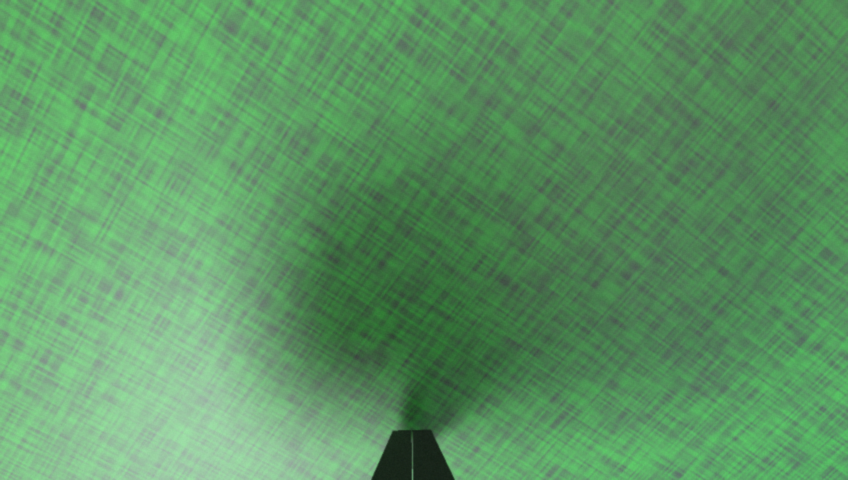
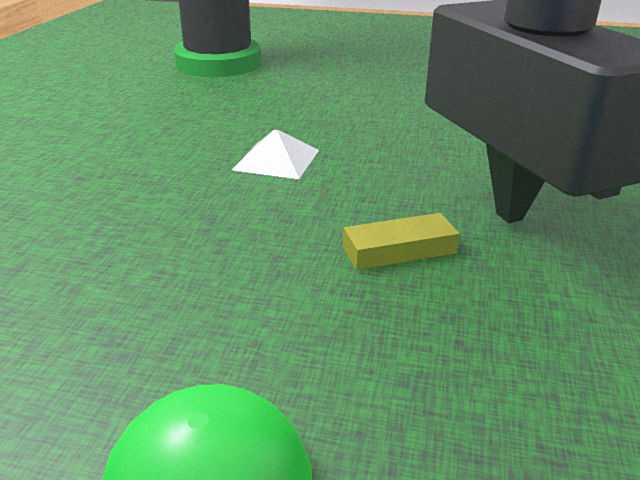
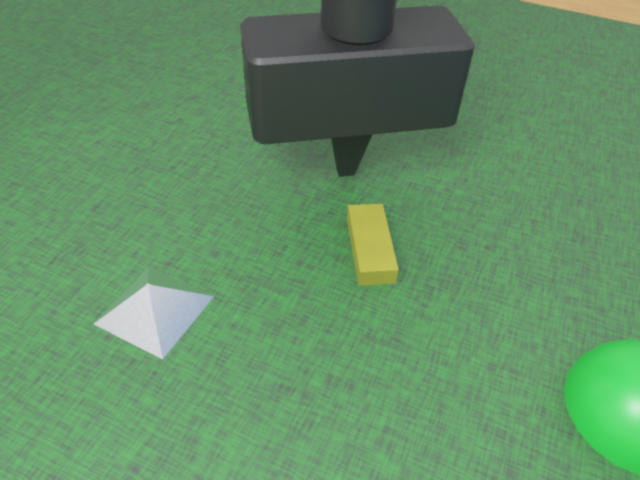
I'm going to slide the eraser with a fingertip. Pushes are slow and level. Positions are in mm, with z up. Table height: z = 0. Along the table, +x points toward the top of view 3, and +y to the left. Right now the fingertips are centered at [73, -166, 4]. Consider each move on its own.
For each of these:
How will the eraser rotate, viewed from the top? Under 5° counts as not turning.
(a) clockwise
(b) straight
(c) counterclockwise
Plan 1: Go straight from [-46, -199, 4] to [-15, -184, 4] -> b
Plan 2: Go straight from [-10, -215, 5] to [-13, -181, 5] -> a
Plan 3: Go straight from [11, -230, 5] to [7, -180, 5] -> c
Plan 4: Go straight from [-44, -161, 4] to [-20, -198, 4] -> c
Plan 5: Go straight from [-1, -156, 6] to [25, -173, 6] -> a
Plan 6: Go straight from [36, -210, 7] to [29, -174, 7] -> c
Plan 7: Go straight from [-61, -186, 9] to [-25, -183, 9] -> b
